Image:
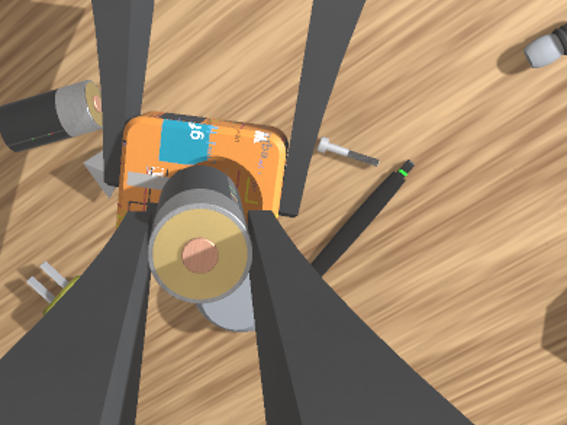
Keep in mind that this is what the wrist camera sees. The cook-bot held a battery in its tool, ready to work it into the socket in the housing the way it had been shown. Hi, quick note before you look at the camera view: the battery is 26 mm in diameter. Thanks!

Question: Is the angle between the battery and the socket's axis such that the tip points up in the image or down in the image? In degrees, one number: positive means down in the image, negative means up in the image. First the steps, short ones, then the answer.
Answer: Tip at (199, 205)
50 mm back along its center line: (199, 254)
If it were straight, that would be at (164, 255)
The difference has a component of 1.8 px up in the image
At about 3.85 px/mm, that's 1.8 / 3.85 = 0.5 mm
Its rear end leans asin(0.5 / 50) = 1° that way, so its tip points down in the image
Final answer: 1
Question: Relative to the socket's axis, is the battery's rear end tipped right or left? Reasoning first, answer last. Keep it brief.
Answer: Tip at (199, 205)
50 mm back along its center line: (199, 254)
If it were straight, that would be at (164, 255)
The difference has a component of 35.0 px right
At about 3.98 px/mm, that's 35.0 / 3.98 = 8.8 mm
Its rear end leans asin(8.8 / 50) = 10° that way, so its tip points left
Final answer: right
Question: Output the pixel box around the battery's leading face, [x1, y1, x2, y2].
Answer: [159, 165, 240, 244]
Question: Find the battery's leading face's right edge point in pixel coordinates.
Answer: (240, 205)
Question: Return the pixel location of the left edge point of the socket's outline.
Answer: (171, 201)
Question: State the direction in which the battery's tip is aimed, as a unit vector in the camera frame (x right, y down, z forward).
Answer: [0.02, -0.22, 0.98]
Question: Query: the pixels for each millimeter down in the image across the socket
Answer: 3.0
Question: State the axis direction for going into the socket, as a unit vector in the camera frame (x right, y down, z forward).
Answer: [0.19, -0.22, 0.96]
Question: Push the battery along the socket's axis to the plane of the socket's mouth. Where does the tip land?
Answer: (200, 203)
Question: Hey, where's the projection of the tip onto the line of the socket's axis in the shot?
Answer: (212, 205)
